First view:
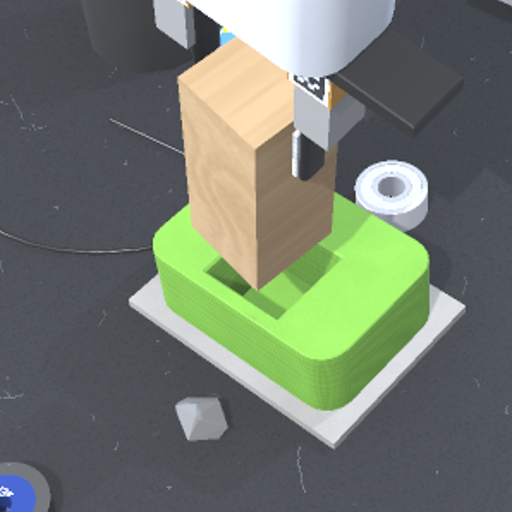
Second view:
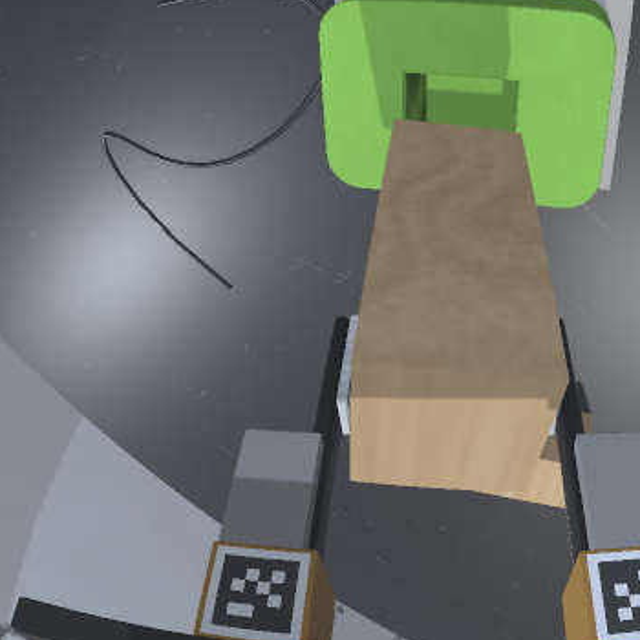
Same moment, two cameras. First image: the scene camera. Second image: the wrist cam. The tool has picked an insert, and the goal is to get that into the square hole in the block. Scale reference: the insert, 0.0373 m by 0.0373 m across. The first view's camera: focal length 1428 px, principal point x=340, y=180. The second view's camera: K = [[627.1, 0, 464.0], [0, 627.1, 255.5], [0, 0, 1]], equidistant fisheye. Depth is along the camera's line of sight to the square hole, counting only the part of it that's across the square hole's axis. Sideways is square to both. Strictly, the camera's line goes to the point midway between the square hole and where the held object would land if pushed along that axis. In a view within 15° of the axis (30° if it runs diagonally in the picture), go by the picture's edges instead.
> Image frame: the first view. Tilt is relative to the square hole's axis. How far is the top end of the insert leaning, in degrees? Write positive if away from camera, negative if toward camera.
-11°

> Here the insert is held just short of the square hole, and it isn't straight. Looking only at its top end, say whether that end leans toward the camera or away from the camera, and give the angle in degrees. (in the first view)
Toward the camera, 11°

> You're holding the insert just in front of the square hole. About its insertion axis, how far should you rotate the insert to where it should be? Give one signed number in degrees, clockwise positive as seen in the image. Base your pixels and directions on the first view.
-7°

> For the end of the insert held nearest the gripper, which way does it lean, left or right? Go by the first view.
right

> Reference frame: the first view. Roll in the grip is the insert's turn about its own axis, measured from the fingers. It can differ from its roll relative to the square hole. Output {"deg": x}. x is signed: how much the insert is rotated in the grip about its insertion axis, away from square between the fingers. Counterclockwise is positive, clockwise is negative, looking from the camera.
{"deg": -7}

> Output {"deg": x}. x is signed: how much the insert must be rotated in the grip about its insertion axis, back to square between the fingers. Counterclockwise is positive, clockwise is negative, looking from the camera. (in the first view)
{"deg": 7}

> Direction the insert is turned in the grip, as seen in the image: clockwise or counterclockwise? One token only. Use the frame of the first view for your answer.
clockwise

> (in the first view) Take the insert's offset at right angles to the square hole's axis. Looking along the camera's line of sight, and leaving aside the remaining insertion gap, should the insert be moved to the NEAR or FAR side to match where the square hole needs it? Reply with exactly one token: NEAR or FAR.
FAR

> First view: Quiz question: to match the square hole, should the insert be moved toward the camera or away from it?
Away from it

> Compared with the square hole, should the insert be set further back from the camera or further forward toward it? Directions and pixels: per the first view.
Further back

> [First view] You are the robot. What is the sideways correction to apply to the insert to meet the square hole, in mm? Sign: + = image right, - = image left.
+2.9 mm
